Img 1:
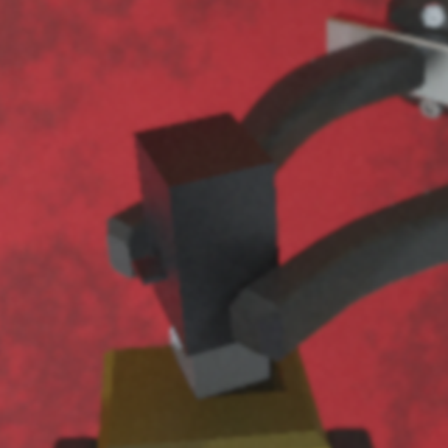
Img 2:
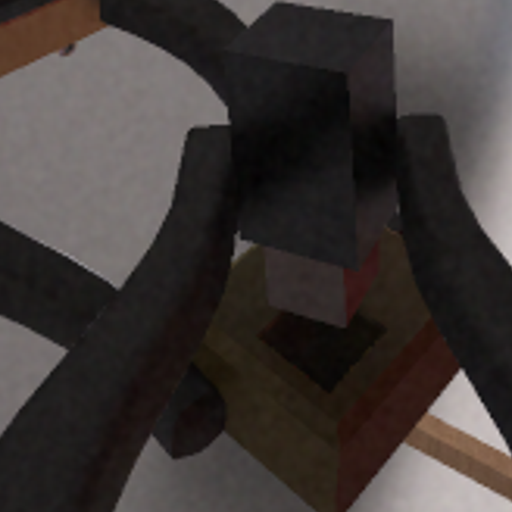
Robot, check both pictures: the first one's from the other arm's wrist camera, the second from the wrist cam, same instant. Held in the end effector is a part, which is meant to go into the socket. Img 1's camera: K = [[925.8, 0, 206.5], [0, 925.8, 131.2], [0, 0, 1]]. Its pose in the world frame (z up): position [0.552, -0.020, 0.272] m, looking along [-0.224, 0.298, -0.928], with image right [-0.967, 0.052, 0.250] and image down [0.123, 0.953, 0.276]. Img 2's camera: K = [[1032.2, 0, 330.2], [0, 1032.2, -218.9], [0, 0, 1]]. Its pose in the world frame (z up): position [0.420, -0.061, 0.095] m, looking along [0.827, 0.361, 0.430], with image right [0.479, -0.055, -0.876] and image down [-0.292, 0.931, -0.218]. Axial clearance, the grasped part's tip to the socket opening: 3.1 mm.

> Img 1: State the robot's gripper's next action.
Tilt the part's rear end 9° away from the camera, pivoting on its leading end. Roll it 15° clockwise, as seen from its rear end. Shift the part 3 mm right and 3 mm away from the camera. Then slide it straight in.
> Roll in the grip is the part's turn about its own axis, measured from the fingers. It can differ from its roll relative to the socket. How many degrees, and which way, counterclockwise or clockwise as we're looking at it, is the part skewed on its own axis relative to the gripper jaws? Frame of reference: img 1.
26 degrees clockwise
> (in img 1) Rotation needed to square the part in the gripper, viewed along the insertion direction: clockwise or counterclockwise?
Counterclockwise
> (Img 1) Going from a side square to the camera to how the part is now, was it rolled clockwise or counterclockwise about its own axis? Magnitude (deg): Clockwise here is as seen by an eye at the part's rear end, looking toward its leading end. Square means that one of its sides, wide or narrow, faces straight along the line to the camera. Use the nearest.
Counterclockwise, 16°
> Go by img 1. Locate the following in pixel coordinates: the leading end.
(220, 365)
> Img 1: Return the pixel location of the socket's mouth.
(241, 371)
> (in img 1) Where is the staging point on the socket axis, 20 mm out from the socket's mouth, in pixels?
(238, 261)
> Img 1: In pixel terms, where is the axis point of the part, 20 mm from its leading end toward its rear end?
(211, 263)
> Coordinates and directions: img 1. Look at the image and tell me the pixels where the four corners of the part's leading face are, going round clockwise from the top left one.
(176, 353), (240, 334), (266, 378), (198, 398)
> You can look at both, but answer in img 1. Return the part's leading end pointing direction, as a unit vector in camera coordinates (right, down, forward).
[0.07, 0.89, 0.45]
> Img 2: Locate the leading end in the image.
(325, 289)
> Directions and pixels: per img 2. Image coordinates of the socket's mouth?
(322, 332)
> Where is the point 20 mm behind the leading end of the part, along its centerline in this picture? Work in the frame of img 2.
(317, 166)
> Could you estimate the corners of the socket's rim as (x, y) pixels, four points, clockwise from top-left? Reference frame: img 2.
(259, 336), (317, 281), (384, 329), (328, 389)
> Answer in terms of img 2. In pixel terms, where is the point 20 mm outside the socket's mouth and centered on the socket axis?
(328, 222)
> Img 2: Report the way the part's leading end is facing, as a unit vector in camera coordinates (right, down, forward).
[0.05, 0.97, 0.24]
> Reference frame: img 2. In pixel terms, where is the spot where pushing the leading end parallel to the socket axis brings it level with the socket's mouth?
(324, 305)
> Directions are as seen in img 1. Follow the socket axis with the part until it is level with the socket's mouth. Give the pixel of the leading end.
(221, 382)
